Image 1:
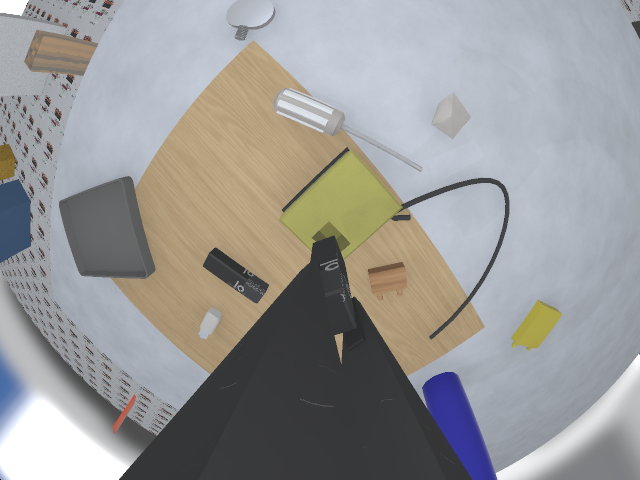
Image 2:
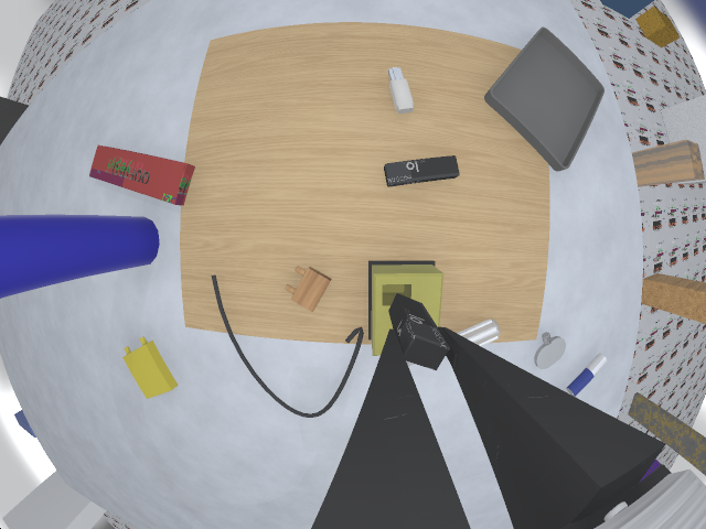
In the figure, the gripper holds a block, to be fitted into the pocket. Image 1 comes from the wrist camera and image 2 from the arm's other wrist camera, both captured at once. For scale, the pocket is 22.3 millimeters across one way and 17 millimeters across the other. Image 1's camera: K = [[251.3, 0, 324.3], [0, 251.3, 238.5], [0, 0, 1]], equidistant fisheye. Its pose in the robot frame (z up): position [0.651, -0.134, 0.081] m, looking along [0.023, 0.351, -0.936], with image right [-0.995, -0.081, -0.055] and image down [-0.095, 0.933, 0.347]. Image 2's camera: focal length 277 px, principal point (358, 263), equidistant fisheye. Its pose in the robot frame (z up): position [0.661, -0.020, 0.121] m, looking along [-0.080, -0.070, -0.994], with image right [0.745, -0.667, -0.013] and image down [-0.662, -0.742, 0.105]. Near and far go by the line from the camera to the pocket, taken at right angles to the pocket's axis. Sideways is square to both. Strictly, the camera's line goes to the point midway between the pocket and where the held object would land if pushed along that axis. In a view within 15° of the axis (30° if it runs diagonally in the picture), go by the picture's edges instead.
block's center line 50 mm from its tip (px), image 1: (331, 295)
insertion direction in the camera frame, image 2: [0.01, -0.18, 0.98]
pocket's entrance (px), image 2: (396, 295)
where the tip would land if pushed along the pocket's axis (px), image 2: (399, 294)
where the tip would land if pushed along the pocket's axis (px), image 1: (328, 238)
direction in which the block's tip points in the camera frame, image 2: [0.01, -0.18, 0.98]
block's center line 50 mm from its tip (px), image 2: (419, 339)
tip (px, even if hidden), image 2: (405, 306)
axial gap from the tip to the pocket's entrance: 2.78 cm
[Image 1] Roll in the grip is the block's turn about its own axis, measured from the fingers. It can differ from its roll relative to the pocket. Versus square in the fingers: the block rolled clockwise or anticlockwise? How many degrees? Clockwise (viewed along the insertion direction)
clockwise, 23°
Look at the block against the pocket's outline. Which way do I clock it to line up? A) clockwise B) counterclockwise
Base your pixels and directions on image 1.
B
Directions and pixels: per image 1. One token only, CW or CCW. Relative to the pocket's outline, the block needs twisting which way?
CCW
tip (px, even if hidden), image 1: (329, 252)
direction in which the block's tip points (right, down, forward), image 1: [0.00, -0.30, 0.95]
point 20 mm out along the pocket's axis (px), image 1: (332, 250)
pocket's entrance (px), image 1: (331, 240)
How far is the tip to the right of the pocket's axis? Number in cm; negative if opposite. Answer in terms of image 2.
0.22
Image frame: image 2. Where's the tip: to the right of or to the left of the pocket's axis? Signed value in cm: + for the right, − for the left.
0.22
